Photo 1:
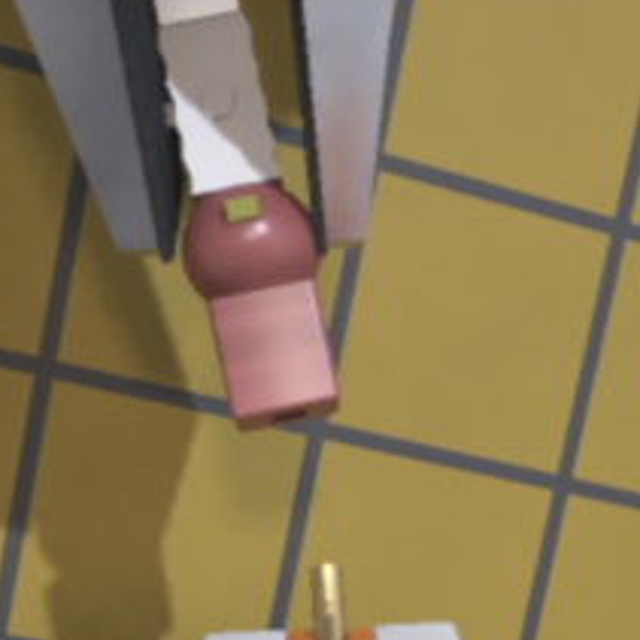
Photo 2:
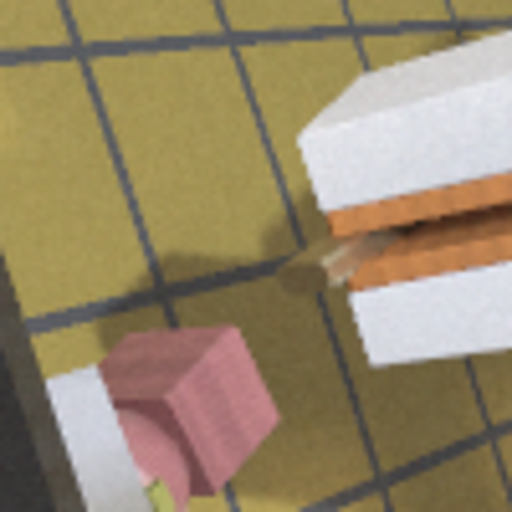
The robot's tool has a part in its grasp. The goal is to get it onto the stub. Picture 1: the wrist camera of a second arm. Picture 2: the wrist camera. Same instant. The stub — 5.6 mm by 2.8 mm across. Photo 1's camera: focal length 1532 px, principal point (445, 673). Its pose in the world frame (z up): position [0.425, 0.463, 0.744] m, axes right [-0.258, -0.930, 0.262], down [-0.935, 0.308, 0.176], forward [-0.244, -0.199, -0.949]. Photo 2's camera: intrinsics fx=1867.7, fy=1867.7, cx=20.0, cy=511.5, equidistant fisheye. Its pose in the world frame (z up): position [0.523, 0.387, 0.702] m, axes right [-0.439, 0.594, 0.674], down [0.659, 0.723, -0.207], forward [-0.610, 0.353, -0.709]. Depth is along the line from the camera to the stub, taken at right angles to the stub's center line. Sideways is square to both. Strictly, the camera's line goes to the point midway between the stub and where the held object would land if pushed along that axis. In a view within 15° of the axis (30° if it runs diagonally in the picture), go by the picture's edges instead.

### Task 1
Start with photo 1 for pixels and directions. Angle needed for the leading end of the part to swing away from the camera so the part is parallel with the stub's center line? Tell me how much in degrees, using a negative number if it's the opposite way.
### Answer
-2
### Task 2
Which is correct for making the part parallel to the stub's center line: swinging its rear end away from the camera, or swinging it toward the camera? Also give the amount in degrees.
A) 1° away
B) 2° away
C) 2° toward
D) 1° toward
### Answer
B
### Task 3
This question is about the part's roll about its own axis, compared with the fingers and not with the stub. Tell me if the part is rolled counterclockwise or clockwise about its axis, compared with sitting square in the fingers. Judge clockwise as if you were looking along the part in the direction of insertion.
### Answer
counterclockwise
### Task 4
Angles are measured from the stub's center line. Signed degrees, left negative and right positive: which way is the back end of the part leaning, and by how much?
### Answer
-10°
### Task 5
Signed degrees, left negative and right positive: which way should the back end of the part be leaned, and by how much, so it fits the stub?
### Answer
+10°
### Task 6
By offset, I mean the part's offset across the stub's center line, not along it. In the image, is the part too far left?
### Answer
Yes
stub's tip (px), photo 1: (326, 567)
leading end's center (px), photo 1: (288, 416)
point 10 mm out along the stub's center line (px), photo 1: (320, 453)
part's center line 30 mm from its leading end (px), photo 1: (213, 77)
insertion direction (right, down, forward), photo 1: [0.05, 1.00, 0.03]
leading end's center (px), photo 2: (204, 375)
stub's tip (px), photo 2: (303, 278)
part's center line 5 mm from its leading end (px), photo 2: (170, 411)
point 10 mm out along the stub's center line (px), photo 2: (232, 326)
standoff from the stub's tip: 13.6 mm
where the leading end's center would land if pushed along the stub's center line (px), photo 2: (301, 307)
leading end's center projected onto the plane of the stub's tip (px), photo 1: (296, 569)
